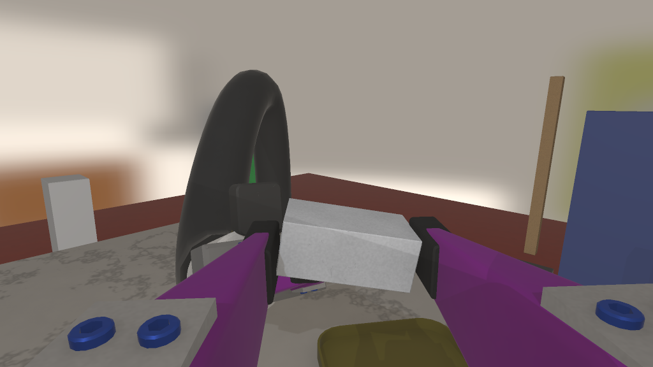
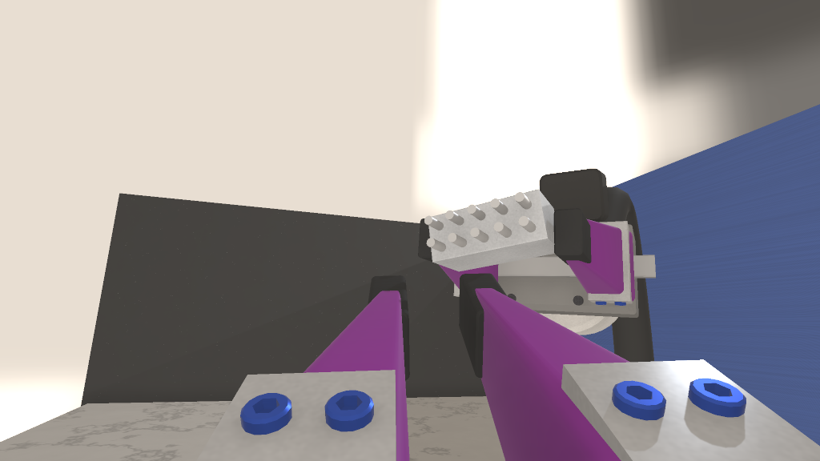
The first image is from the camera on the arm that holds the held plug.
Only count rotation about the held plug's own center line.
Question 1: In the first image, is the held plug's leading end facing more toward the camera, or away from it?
Away

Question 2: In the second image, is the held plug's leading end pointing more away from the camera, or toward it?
Toward

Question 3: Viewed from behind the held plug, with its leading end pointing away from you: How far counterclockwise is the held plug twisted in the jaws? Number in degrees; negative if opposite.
-10

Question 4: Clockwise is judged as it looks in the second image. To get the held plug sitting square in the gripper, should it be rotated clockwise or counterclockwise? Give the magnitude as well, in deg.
Clockwise, 10 degrees

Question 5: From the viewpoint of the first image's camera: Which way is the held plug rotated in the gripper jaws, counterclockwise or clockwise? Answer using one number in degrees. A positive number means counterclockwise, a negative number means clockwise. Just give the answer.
-10

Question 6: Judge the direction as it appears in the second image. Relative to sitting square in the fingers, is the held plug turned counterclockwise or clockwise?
Counterclockwise
